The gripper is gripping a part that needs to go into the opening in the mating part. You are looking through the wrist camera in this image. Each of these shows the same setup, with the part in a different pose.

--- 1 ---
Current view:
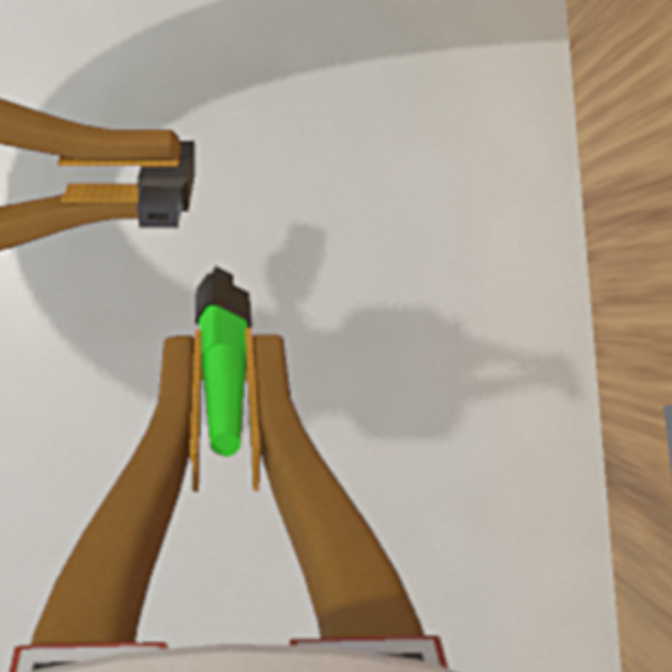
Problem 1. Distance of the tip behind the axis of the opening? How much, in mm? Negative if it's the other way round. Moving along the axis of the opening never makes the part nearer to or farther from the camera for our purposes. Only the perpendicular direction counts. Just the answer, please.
-3.1

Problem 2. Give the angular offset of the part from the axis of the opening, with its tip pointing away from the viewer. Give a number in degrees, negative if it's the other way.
4.6

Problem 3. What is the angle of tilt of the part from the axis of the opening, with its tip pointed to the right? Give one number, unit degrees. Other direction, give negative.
-3.1
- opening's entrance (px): (157, 217)

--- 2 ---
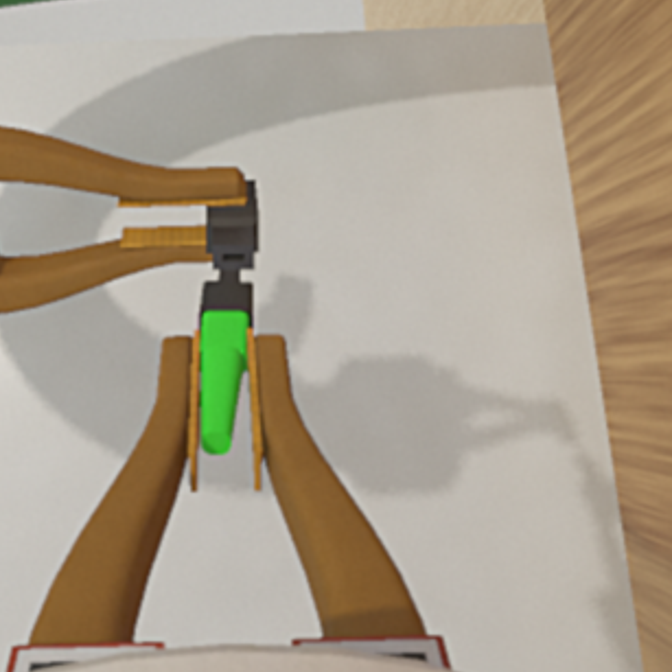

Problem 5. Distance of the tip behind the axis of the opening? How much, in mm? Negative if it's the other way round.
-2.0

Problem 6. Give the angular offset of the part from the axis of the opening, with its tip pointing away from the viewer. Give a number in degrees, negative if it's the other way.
0.6

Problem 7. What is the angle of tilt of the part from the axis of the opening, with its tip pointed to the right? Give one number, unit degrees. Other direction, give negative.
3.4
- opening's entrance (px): (233, 257)

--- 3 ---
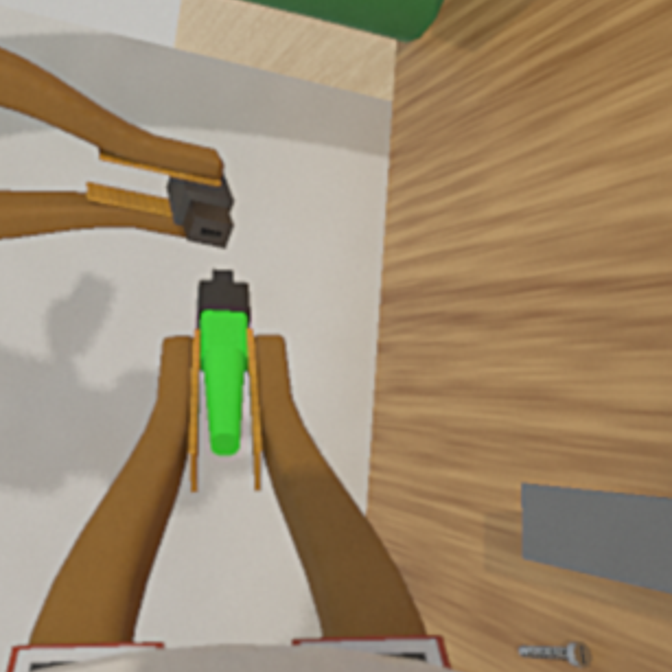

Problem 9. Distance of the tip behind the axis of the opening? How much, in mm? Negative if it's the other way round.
0.0

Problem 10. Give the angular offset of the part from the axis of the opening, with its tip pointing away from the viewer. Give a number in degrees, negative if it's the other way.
2.6

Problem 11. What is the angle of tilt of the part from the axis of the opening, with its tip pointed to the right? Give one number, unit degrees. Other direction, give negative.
8.5
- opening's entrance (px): (210, 233)

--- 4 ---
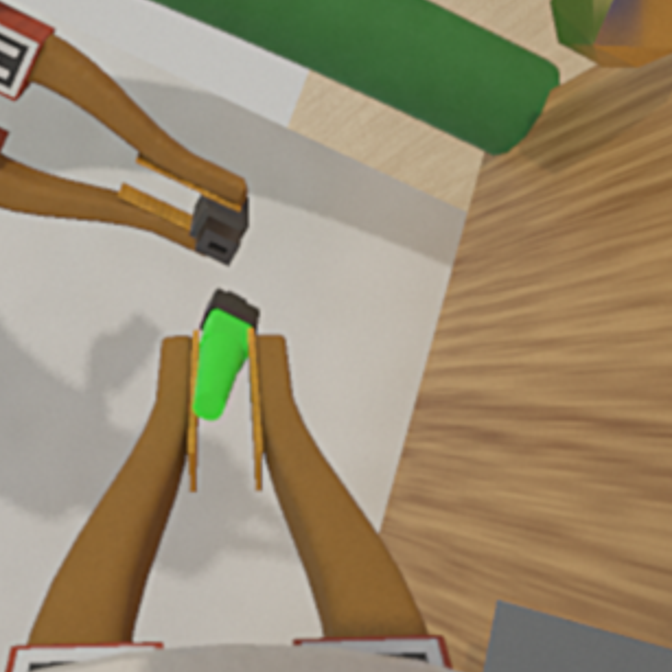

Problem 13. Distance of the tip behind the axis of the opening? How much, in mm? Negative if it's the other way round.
-1.8

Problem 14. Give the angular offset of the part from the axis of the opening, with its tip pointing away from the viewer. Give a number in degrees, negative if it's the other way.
9.2

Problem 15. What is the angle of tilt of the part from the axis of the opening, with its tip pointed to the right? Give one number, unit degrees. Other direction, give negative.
4.5
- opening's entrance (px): (217, 248)

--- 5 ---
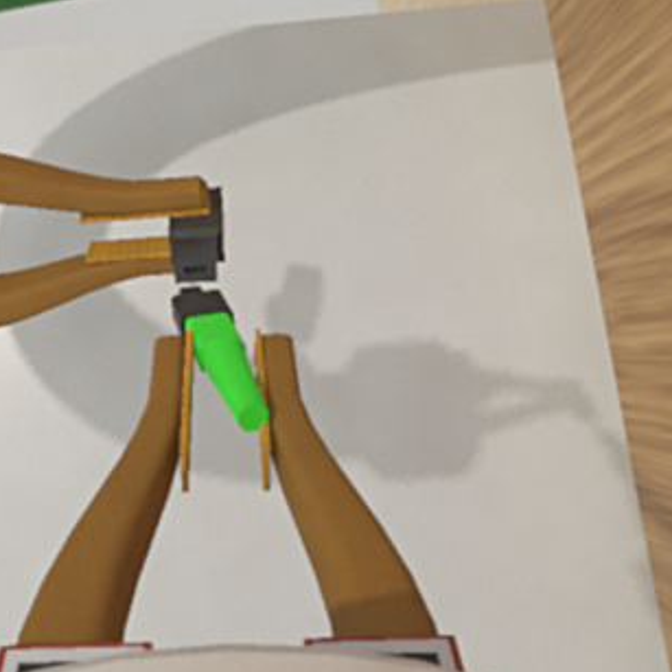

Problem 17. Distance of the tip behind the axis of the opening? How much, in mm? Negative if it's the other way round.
0.2

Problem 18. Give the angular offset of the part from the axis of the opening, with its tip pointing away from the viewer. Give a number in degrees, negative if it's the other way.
11.0

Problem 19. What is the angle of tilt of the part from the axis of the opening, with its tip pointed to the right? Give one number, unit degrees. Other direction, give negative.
-12.7
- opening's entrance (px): (195, 270)

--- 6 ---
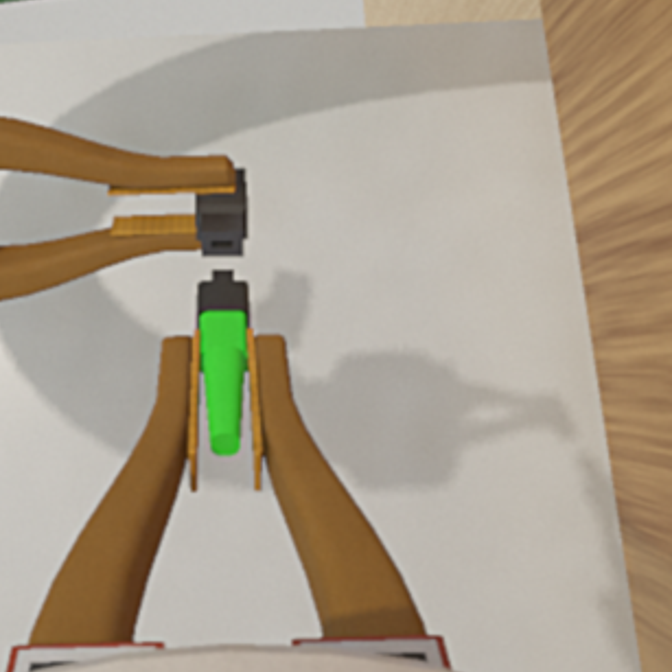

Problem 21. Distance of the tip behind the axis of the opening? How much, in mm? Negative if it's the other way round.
0.0

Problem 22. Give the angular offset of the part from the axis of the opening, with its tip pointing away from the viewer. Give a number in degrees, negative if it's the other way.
0.0

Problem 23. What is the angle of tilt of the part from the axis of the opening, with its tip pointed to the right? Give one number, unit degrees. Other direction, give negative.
0.0
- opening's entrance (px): (222, 244)

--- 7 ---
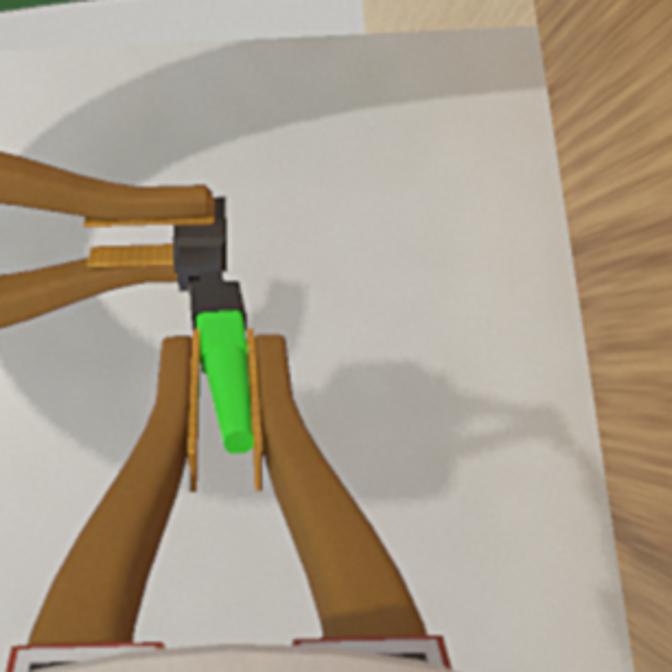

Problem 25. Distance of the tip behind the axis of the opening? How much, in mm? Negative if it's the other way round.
-4.2

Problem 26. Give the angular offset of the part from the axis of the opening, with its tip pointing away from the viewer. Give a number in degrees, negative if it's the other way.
0.9

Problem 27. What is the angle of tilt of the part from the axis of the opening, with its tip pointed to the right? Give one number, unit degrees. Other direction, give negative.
-5.1
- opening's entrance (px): (199, 279)

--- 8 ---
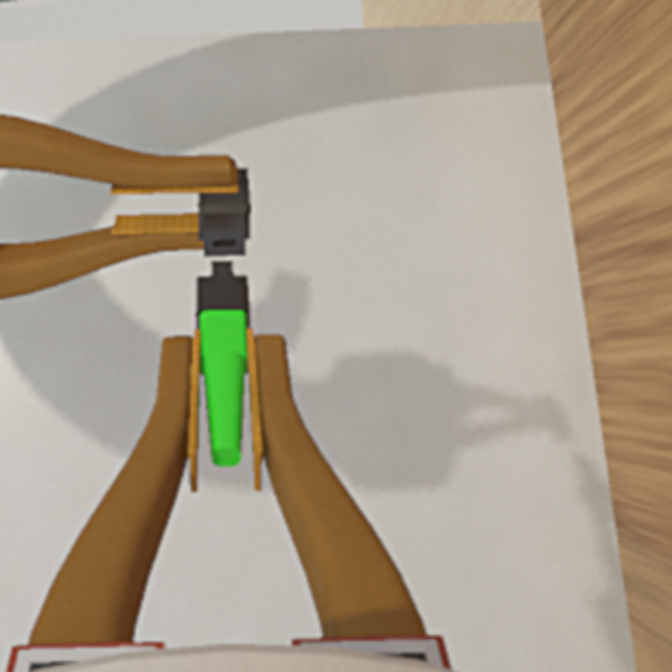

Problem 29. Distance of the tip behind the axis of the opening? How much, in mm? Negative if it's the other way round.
-2.4

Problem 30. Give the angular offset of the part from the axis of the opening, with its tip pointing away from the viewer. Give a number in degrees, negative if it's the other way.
-5.5

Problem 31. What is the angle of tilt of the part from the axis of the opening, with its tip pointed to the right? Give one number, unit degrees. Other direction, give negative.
-0.3
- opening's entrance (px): (224, 244)
